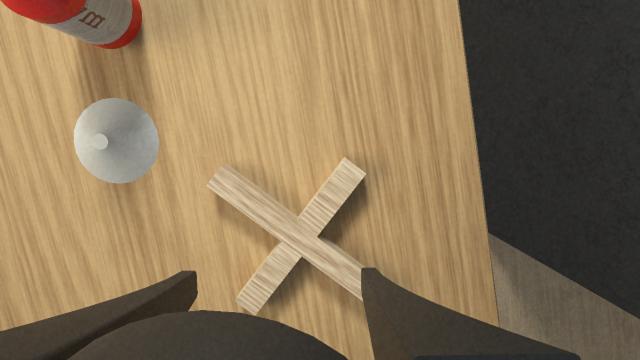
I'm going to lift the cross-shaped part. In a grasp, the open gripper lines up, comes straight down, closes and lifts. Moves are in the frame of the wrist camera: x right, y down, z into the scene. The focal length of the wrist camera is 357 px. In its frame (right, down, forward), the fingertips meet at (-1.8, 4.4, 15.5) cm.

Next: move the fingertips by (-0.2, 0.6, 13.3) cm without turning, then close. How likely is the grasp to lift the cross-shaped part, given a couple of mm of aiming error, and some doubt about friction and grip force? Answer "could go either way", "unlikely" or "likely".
could go either way
